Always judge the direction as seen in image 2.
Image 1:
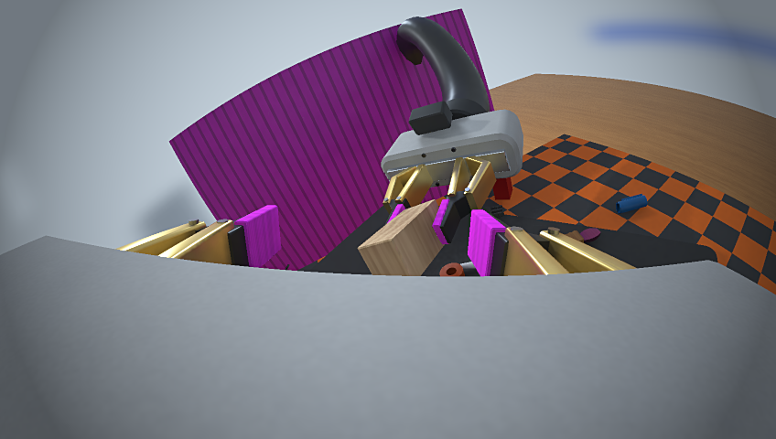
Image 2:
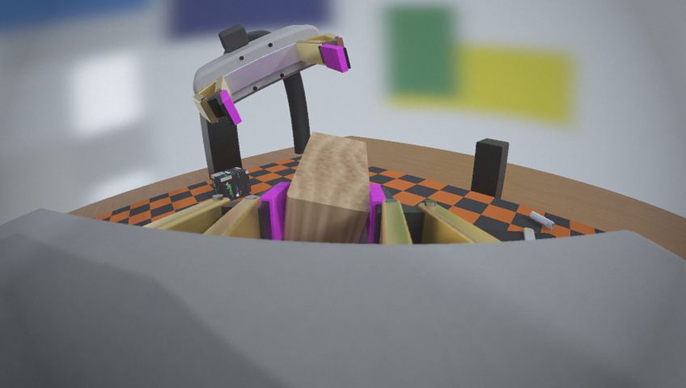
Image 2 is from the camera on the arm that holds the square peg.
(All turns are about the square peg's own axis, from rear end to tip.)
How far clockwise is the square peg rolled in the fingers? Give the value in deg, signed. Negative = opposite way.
12
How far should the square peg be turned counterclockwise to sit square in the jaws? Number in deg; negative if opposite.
12
